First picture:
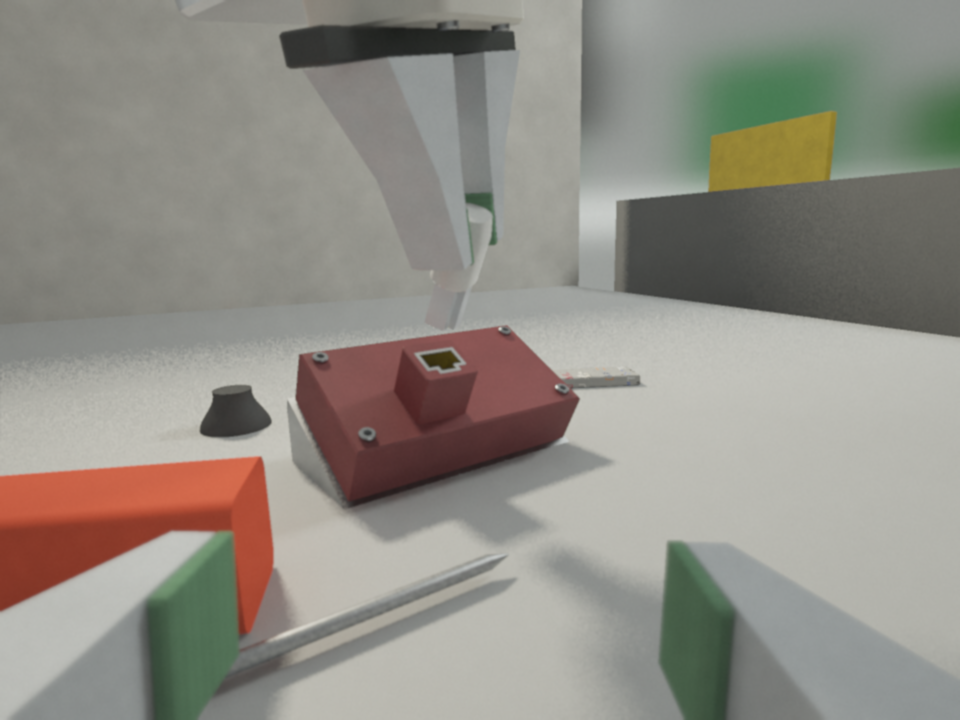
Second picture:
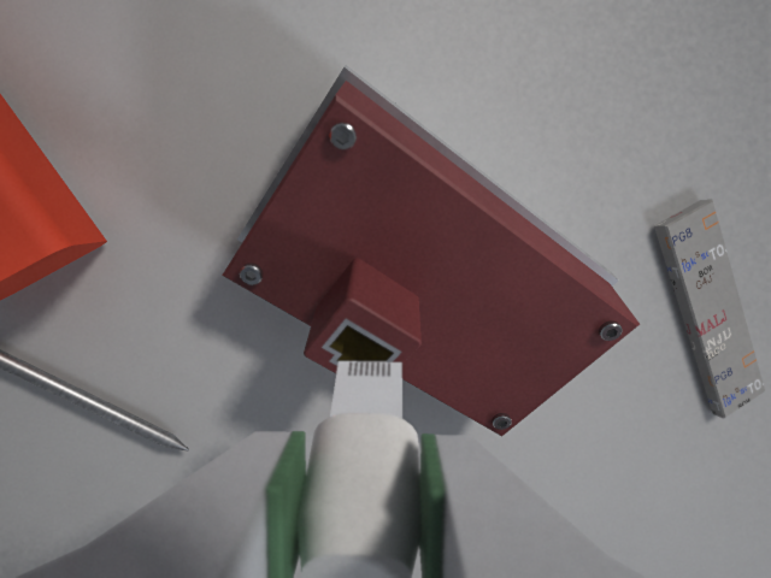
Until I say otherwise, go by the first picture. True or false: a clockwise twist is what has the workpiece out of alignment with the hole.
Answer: False
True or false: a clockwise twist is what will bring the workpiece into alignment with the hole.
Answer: True
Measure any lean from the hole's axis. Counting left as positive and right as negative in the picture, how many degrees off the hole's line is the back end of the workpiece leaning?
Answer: -2.0°
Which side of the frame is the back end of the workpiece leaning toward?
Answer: Right
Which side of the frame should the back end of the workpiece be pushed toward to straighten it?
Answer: Left
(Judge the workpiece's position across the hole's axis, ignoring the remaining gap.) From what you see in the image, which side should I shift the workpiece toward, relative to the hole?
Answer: The right
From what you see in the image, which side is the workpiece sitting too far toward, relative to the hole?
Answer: The left
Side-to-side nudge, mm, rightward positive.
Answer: 3 mm
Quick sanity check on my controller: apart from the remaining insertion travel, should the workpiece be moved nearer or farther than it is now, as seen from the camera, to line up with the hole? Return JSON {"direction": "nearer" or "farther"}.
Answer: {"direction": "nearer"}
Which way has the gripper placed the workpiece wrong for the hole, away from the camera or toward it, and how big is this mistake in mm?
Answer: Away from the camera, 3 mm.
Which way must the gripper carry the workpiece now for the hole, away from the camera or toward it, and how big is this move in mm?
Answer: Toward the camera, 3 mm.
